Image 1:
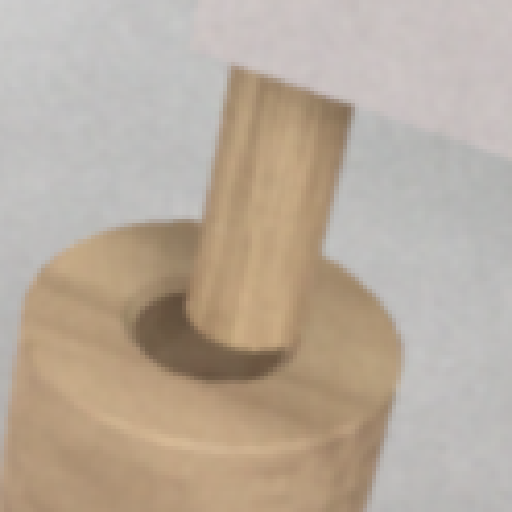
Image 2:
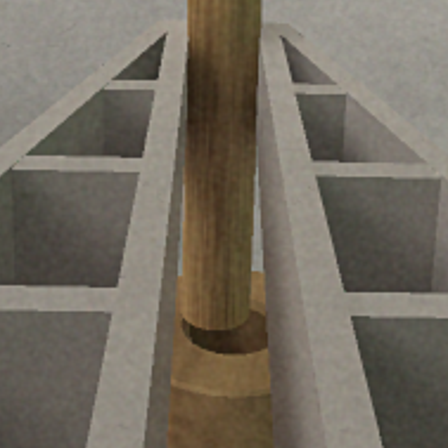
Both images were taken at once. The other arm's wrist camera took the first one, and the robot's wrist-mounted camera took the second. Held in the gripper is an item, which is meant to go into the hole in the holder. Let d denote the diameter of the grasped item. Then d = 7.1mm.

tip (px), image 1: (246, 312)
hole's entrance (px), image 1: (211, 326)
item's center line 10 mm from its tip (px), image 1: (275, 172)
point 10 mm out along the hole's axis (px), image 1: (238, 190)
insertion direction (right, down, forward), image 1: [-0.01, 0.74, 0.67]
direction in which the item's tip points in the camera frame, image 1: [-0.01, 0.74, 0.67]
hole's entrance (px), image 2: (232, 324)
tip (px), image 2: (215, 310)
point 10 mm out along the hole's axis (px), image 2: (235, 239)
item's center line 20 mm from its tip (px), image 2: (221, 132)
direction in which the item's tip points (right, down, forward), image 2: [-0.03, 0.96, 0.28]
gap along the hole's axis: 2.8 mm
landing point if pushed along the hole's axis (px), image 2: (215, 333)
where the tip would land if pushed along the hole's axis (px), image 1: (238, 349)

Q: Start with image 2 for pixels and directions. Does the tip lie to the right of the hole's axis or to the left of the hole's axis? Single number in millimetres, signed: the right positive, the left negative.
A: -1.8

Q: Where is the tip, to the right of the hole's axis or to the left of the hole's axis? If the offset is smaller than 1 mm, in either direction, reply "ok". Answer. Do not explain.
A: left

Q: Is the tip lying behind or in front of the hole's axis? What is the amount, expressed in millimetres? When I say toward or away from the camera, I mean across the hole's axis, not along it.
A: in front, 1.8 mm

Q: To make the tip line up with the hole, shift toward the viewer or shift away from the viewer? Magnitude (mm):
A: away, 1.8 mm

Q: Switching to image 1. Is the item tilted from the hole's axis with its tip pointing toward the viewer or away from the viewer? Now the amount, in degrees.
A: 0°
